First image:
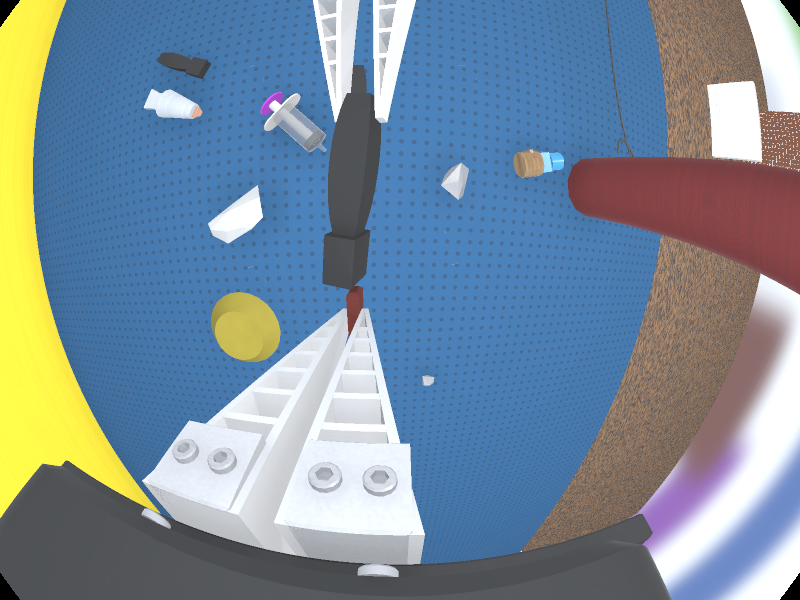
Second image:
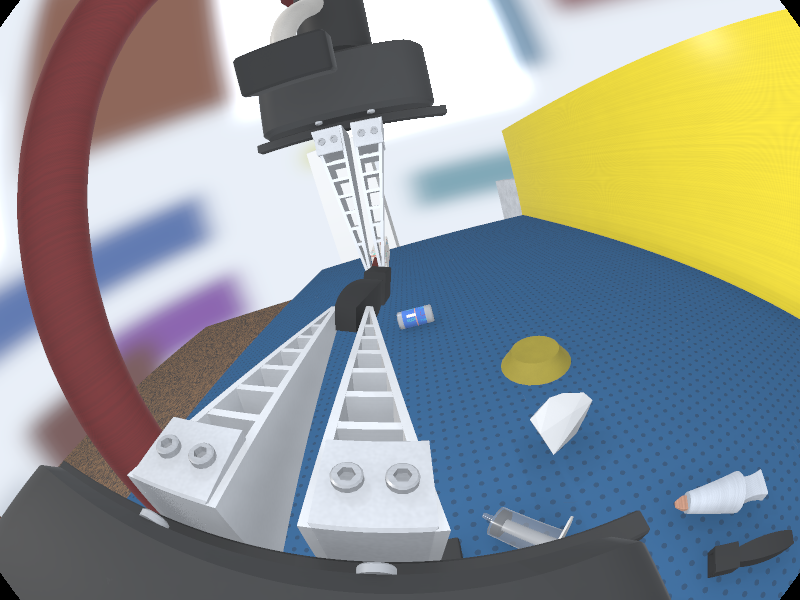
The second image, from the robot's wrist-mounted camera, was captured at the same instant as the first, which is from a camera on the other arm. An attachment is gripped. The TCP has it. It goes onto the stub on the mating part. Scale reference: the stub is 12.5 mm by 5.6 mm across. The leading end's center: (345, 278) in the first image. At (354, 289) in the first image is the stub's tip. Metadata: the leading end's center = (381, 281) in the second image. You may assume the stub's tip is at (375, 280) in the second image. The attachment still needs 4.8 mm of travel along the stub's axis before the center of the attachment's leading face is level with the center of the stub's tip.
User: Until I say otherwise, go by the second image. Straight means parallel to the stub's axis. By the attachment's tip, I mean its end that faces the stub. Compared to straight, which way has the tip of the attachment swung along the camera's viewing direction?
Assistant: Away from the camera
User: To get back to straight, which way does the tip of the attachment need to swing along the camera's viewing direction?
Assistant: Toward the camera
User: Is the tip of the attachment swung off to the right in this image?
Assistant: Yes.
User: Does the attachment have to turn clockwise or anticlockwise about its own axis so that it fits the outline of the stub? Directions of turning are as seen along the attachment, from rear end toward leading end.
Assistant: anticlockwise
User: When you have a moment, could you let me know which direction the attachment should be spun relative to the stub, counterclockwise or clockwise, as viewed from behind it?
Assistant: Counterclockwise
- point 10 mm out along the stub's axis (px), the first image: (353, 266)
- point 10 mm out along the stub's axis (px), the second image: (374, 285)
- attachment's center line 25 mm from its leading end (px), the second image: (372, 290)
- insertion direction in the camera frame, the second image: [-0.01, -0.36, 0.93]
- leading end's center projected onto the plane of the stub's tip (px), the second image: (381, 279)
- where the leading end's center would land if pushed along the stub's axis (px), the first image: (345, 289)
